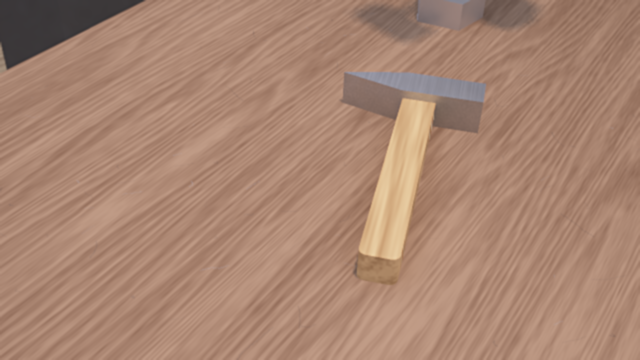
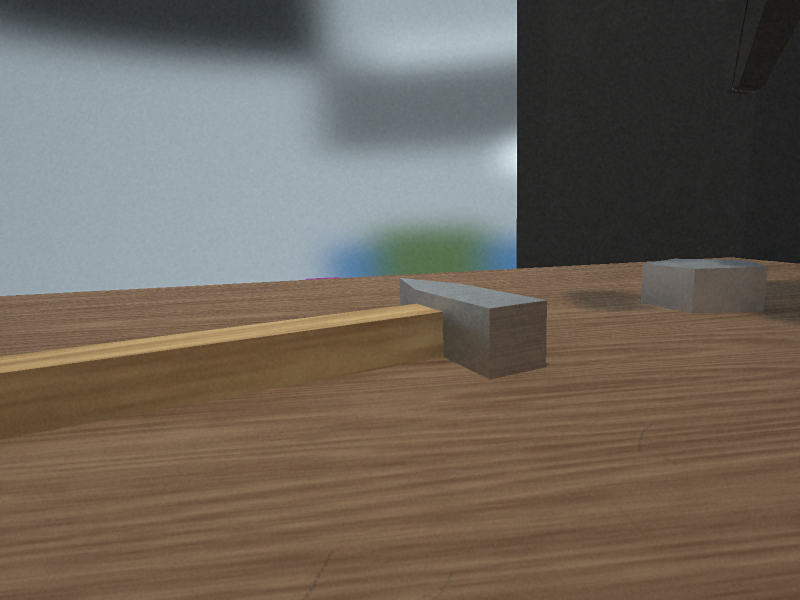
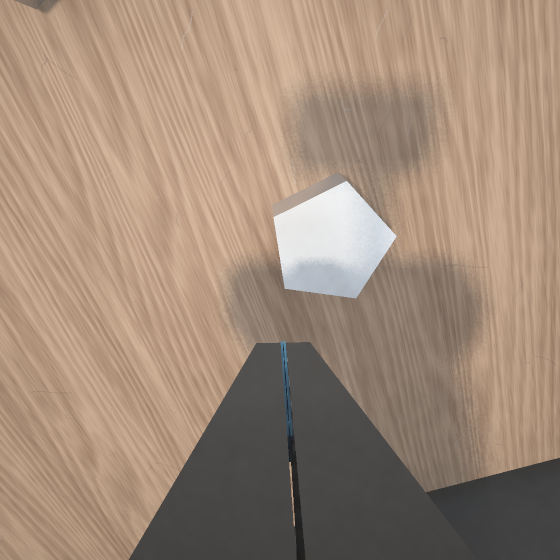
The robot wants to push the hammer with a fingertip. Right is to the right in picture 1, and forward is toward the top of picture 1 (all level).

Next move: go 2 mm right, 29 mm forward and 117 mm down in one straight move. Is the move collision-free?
No
